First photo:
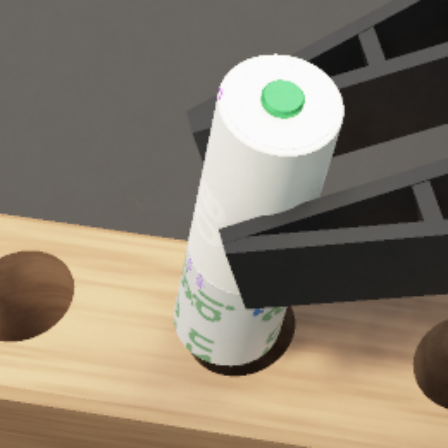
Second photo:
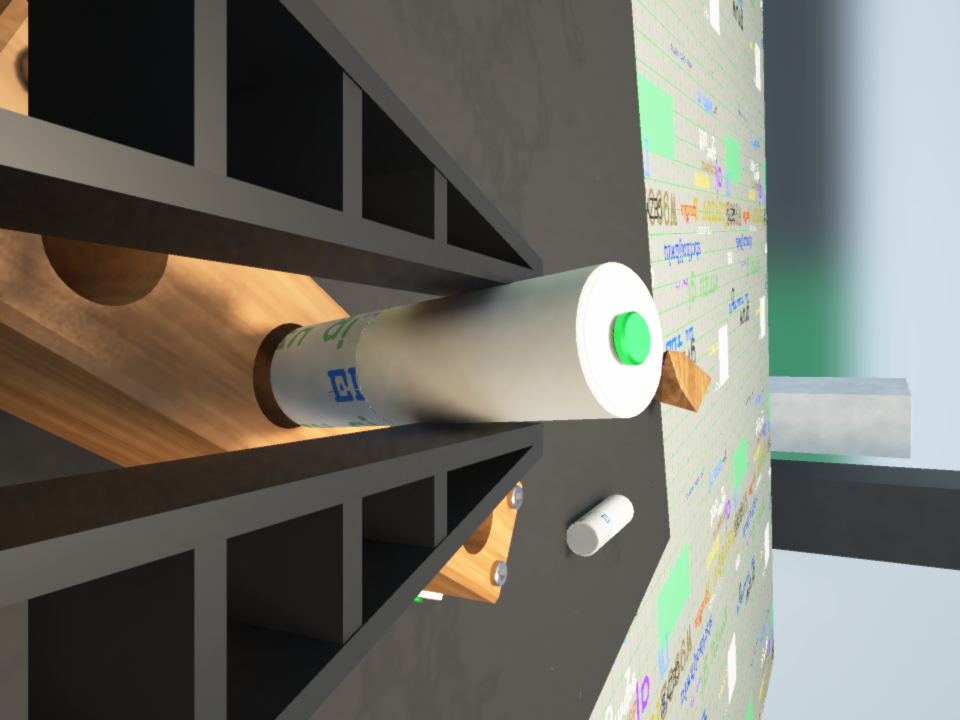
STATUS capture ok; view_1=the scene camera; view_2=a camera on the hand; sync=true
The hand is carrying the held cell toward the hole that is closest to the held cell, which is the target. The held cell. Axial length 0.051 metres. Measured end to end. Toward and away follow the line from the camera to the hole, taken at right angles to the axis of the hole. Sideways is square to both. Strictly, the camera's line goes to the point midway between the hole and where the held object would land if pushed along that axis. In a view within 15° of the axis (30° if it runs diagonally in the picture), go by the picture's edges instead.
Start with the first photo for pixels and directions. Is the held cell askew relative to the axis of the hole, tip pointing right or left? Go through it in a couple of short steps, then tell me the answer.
Tip at (227,320)
50 mm back along its center line: (281,102)
If it were straight, that would be at (154,94)
The difference has a component of 118.9 px right
At about 8.99 px/mm, that's 118.9 / 8.99 = 13.2 mm
Its back end leans asin(13.2 / 50) = 15° that way, so its tip points left
Answer: Left
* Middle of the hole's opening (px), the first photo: (241,328)
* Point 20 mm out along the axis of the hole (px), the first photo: (216,249)
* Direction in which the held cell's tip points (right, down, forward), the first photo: [-0.28, 0.58, 0.77]
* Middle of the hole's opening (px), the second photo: (291,375)
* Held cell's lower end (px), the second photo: (314,376)
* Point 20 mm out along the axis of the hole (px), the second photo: (413,377)
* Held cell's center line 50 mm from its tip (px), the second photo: (626,339)
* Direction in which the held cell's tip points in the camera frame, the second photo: [-0.72, 0.09, 0.69]
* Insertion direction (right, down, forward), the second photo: [-0.88, 0.00, 0.47]
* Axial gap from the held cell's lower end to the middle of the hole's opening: 2.9 mm
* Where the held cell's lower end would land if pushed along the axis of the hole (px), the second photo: (298,376)
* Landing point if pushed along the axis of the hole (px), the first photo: (230,330)
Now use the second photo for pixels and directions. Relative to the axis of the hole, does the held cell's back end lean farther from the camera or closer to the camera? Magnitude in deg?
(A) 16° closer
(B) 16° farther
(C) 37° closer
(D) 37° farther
A
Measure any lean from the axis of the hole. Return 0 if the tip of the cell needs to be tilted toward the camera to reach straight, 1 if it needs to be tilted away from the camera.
0
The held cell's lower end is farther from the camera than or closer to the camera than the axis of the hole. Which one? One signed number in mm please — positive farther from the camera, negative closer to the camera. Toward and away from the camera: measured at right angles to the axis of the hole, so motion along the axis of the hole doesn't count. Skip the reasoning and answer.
1.4
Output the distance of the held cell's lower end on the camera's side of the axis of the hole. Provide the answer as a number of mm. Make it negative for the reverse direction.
-1.4
